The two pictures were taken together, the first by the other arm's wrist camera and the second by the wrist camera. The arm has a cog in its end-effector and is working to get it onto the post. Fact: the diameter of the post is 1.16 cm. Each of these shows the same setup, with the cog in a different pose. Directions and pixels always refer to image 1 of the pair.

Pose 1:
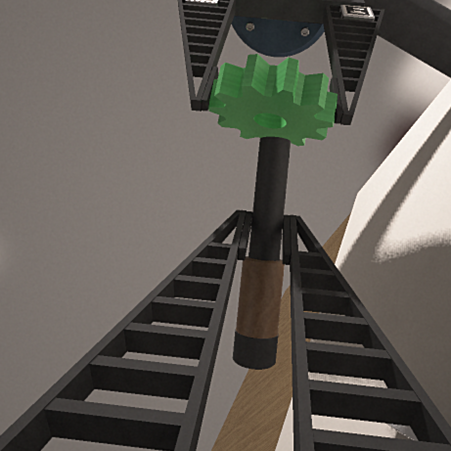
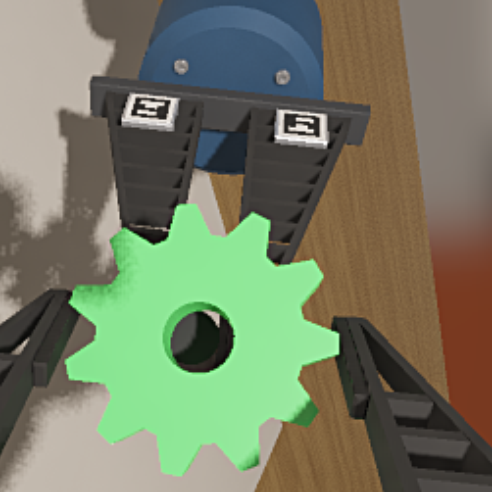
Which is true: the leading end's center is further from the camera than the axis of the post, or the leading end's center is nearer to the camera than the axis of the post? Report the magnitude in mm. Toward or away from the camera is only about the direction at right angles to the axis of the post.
3 mm further

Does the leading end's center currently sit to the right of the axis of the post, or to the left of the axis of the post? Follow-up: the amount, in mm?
3 mm left

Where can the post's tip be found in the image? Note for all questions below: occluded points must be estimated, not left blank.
(275, 140)

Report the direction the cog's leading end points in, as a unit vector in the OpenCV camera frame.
[-0.18, 0.97, -0.17]

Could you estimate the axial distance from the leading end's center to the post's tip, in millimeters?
8

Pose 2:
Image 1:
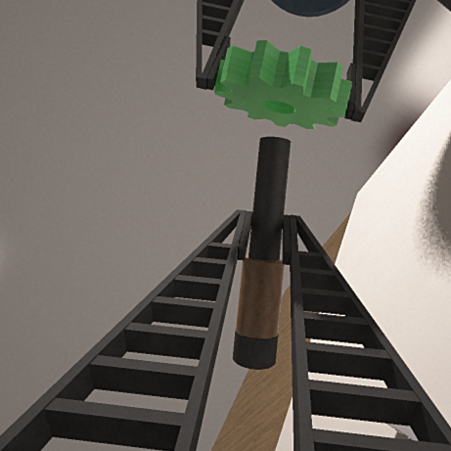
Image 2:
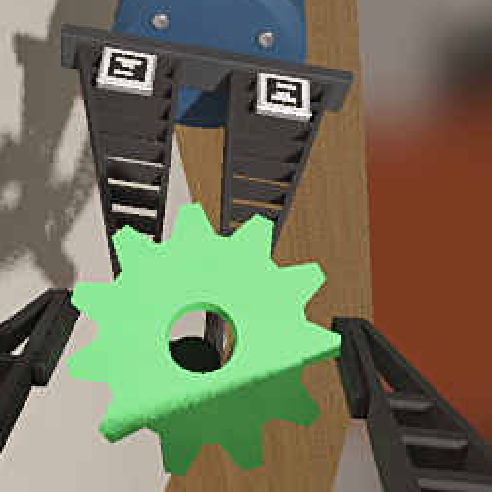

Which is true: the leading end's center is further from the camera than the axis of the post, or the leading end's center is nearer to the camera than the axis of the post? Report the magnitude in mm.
4 mm nearer

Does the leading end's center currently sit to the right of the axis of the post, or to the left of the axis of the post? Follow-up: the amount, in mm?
0 mm

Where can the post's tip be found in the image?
(275, 140)

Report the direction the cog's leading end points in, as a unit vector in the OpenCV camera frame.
[-0.21, 0.98, -0.01]

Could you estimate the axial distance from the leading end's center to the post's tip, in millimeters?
11

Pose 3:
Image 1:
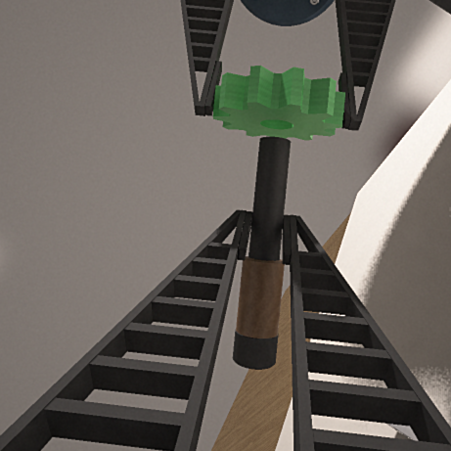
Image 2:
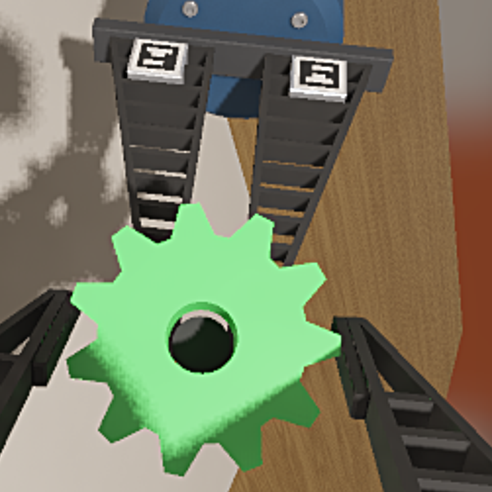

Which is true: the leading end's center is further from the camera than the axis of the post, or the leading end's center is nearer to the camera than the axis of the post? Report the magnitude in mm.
0 mm

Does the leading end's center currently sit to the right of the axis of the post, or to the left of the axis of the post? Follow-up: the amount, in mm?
0 mm

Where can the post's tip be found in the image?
(275, 140)

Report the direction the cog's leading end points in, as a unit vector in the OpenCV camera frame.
[-0.10, 1.00, -0.01]

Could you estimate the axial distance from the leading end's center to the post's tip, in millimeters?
6

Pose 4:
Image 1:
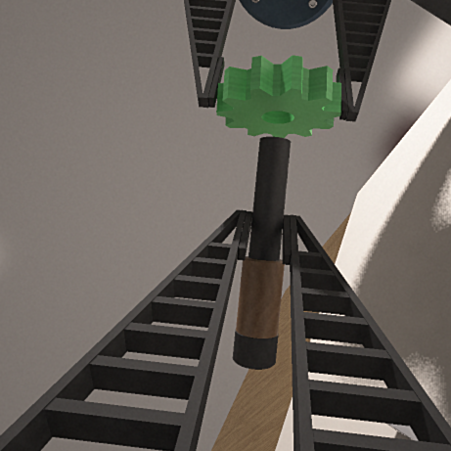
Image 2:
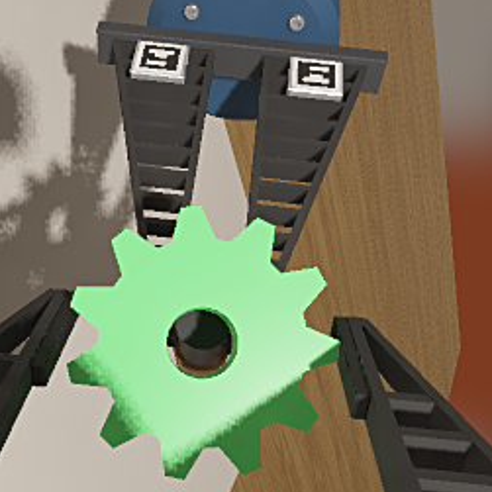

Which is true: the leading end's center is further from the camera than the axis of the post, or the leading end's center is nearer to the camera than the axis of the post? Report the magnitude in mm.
5 mm further

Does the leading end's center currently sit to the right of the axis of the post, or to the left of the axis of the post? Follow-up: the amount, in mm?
0 mm

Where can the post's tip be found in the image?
(275, 140)

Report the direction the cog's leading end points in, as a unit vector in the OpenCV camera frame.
[-0.05, 0.99, -0.12]

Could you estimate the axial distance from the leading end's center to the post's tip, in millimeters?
10

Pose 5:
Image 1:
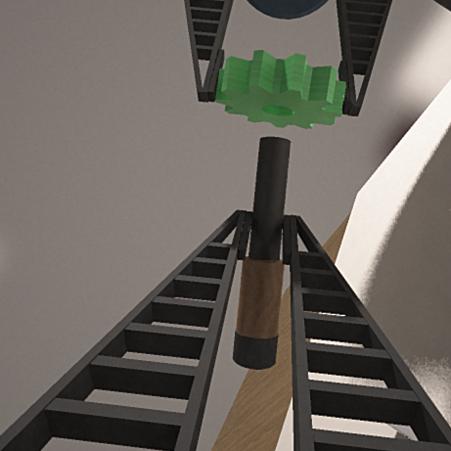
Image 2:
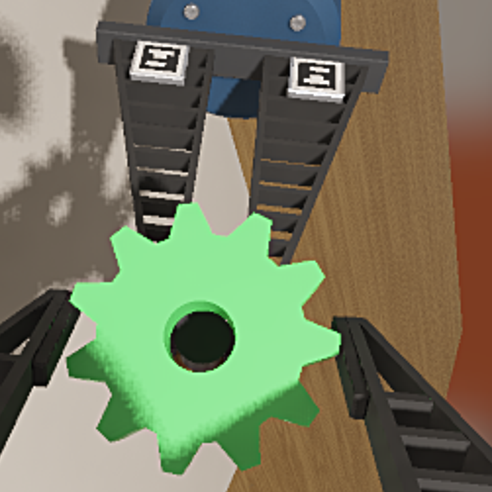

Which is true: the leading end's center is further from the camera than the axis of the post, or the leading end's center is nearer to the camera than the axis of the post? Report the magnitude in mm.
2 mm further

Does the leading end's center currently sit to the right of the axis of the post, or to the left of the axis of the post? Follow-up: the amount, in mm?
0 mm

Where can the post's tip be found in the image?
(275, 140)

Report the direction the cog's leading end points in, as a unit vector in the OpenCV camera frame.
[-0.15, 0.99, 0.00]

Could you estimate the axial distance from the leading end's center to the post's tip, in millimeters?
12
